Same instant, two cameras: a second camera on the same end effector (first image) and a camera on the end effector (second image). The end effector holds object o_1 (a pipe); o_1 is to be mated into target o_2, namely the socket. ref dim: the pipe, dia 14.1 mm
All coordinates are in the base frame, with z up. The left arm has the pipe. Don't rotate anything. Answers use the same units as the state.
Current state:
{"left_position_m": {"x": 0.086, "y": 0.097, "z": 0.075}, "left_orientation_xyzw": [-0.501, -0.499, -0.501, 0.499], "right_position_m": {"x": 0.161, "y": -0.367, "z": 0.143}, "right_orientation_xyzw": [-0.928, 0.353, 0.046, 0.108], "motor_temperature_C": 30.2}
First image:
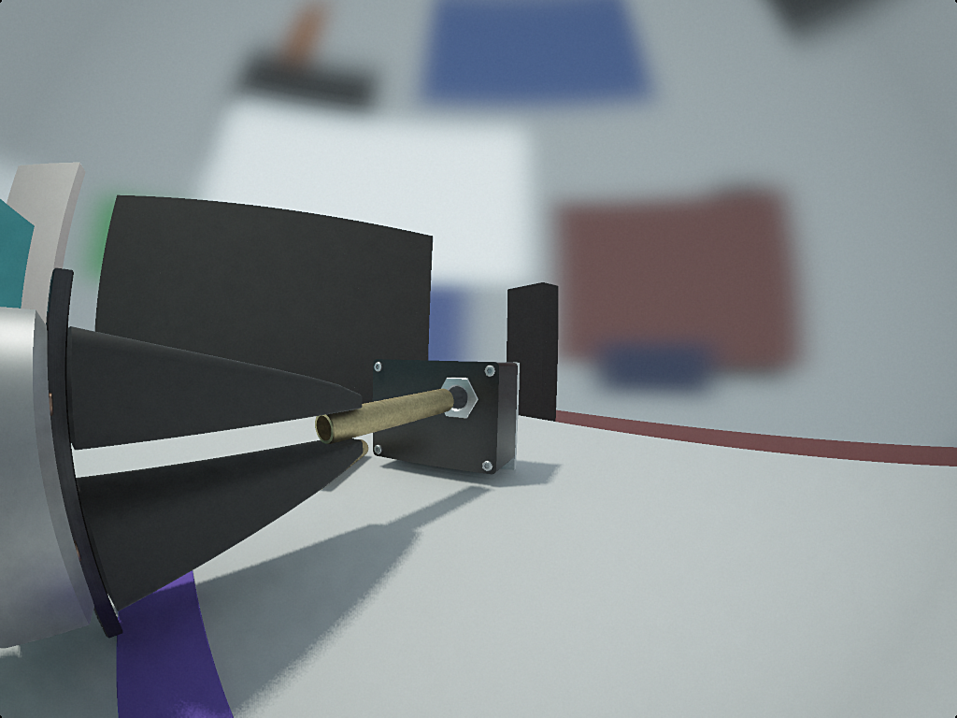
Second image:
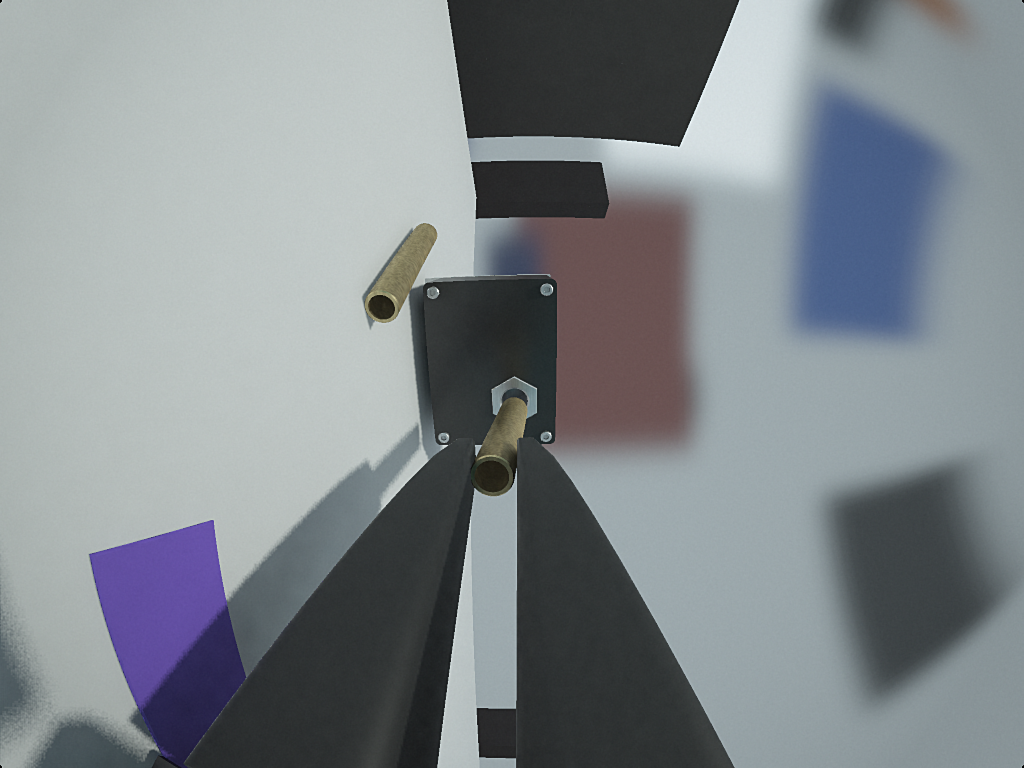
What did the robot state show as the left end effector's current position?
{"x": 0.086, "y": 0.097, "z": 0.075}

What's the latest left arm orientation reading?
[-0.501, -0.499, -0.501, 0.499]
